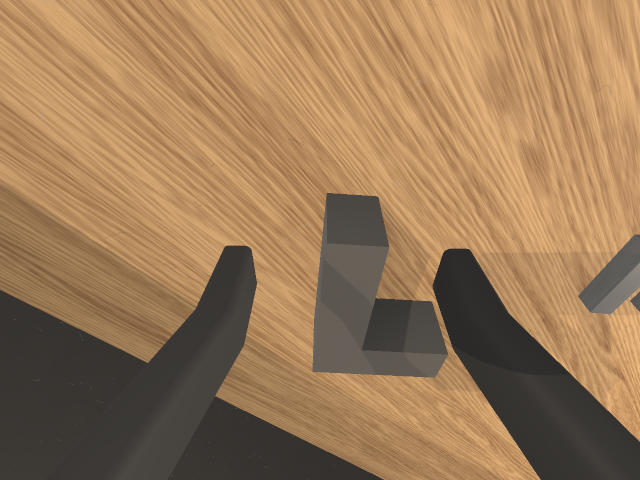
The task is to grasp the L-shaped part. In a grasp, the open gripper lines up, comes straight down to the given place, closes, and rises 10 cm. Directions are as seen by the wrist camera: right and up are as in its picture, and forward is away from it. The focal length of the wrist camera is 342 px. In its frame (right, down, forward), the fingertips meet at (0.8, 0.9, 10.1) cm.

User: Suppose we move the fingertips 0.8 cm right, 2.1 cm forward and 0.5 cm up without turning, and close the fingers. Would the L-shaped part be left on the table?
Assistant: Yes

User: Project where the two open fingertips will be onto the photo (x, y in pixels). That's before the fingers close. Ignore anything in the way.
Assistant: (286, 248) and (438, 251)

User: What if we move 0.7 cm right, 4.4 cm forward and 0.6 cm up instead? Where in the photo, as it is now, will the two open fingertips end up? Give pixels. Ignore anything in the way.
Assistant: (290, 245) and (417, 247)

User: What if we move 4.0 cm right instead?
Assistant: (388, 267) and (571, 270)

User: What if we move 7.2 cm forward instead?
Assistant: (281, 256) and (388, 257)

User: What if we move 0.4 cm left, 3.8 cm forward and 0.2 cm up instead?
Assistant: (262, 254) and (395, 256)
